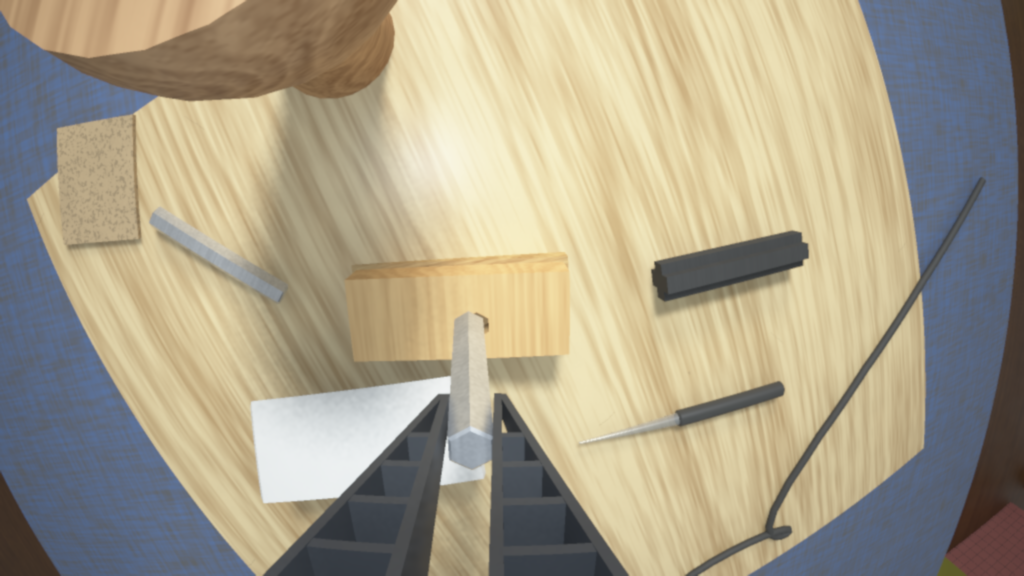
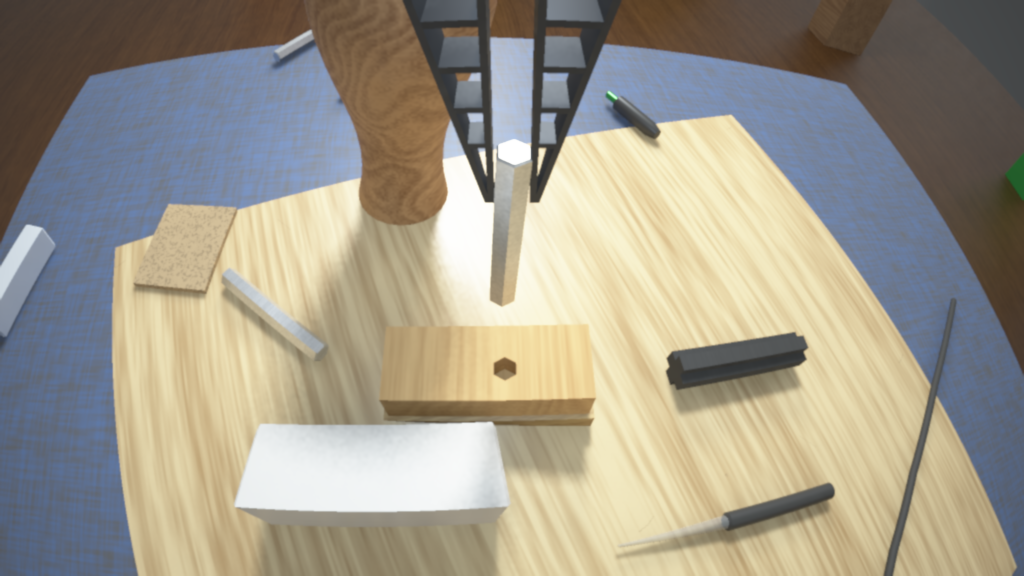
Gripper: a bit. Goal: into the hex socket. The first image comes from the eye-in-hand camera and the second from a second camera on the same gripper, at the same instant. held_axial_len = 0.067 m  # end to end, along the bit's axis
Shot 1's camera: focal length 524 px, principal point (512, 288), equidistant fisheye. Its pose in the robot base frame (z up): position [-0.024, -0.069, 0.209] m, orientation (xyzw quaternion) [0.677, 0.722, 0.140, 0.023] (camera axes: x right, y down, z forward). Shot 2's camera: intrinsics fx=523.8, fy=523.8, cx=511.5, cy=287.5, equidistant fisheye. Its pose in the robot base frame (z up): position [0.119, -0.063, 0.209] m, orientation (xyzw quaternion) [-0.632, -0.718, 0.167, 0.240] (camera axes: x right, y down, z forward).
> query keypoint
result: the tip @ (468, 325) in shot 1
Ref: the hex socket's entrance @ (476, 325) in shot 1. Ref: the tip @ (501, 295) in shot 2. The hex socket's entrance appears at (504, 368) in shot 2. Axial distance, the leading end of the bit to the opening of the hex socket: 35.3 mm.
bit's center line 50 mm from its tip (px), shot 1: (470, 405)
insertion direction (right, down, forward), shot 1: [-0.04, -0.24, 0.97]
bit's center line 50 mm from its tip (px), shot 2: (510, 199)
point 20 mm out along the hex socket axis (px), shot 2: (505, 345)
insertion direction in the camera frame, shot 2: [-0.01, 0.54, 0.84]
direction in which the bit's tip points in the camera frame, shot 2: [-0.06, 0.52, 0.85]
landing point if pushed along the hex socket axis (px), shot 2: (502, 342)
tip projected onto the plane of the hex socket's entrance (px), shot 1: (472, 295)

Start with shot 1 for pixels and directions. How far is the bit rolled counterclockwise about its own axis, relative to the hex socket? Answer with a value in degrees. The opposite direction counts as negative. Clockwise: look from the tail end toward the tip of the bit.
-1

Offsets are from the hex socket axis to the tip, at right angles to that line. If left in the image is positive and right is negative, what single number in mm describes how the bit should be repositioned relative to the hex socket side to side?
-3 mm

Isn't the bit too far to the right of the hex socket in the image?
No

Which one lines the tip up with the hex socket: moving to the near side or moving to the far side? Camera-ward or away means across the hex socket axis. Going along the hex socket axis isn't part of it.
far side

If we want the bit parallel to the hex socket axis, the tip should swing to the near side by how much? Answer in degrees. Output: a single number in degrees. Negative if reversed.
-1

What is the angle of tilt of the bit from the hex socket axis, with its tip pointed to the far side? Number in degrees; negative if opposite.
-1

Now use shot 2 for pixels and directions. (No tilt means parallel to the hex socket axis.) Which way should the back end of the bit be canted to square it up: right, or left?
It should be canted left.

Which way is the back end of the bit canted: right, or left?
It's canted right.
